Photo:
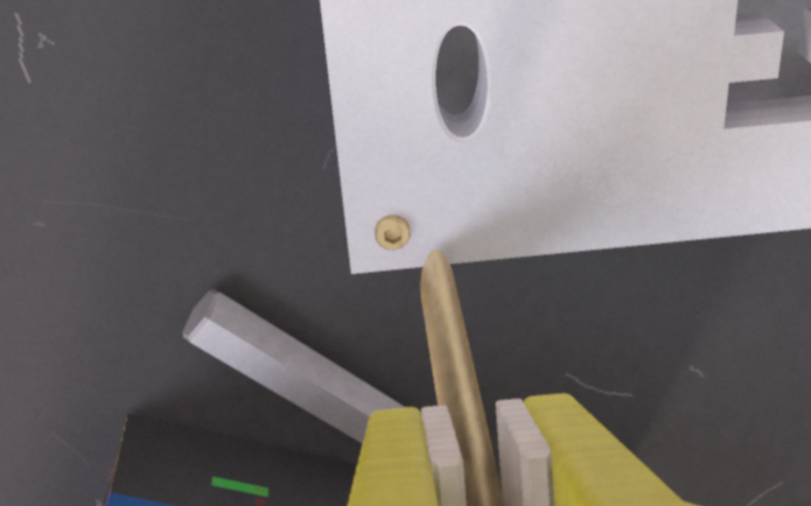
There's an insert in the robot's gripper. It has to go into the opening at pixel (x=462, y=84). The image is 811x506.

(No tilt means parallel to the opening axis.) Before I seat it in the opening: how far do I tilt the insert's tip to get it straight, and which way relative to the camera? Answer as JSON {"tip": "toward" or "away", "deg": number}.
{"tip": "toward", "deg": 5}
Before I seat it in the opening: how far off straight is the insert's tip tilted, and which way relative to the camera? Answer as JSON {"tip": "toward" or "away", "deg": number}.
{"tip": "away", "deg": 5}
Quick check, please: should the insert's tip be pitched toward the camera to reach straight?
Yes
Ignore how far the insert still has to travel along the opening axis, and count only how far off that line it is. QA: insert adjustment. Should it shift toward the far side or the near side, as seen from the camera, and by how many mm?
Near side, 25.3 mm
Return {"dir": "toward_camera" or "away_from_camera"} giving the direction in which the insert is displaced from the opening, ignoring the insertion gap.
{"dir": "away_from_camera"}
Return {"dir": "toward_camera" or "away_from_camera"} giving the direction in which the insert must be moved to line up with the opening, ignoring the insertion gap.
{"dir": "toward_camera"}
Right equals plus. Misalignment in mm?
-8.9 mm
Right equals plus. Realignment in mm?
8.9 mm
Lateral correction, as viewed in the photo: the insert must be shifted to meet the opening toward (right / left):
Right
